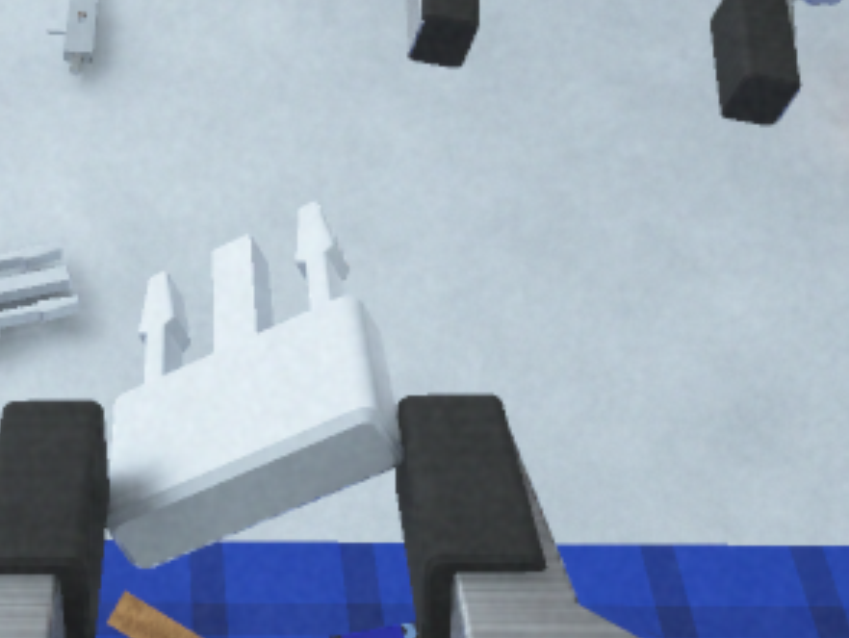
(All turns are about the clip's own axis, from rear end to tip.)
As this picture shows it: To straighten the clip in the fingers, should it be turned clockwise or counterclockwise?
Clockwise

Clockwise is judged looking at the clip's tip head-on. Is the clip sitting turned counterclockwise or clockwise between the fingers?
Clockwise
